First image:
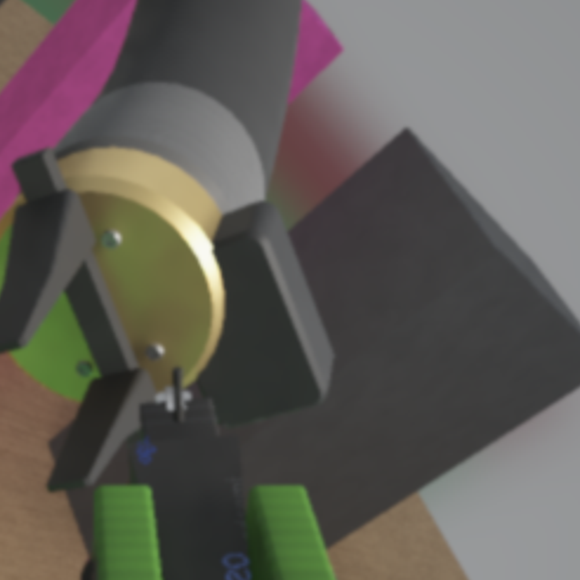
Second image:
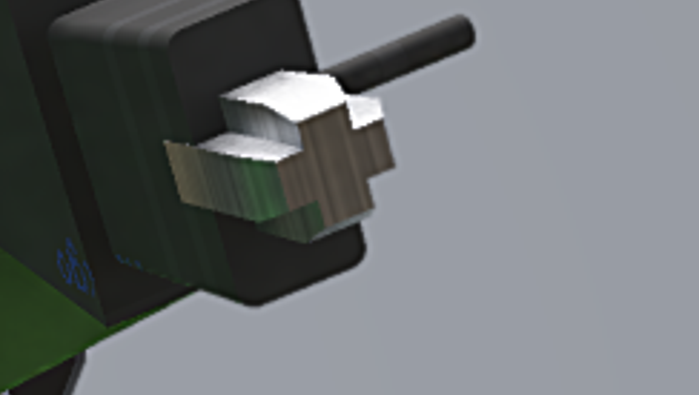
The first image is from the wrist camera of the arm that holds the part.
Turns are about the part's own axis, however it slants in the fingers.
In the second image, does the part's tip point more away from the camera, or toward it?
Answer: toward
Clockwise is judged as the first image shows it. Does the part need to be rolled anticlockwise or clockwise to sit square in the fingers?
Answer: clockwise
